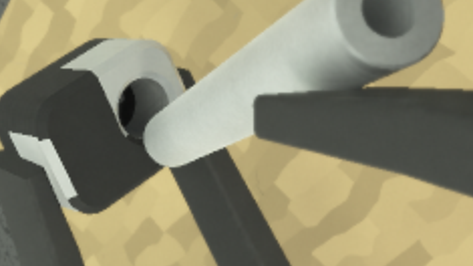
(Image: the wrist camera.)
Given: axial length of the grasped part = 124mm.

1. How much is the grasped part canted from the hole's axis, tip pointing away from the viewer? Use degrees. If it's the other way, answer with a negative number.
+24
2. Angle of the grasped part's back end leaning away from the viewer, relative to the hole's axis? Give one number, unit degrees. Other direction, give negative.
-24
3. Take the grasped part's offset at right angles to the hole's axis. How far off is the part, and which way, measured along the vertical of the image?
6 mm toward the bottom
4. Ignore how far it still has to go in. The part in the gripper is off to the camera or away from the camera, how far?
Away from the camera, 6 mm.
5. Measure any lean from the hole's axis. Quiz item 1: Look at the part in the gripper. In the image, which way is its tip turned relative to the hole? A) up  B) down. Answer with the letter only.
B
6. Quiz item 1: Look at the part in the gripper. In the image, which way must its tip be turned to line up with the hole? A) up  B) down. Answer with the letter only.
A
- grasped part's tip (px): (171, 138)
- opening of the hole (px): (147, 108)
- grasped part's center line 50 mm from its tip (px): (224, 107)
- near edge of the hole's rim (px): (121, 104)
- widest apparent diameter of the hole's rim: 61 px
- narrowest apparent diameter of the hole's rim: 51 px
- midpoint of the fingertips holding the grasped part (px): (320, 30)
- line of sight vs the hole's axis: 32°
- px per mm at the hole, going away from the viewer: 3.9
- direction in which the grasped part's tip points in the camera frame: [-0.12, 0.21, 0.97]
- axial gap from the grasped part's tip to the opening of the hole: 3 mm
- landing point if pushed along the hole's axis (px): (164, 137)
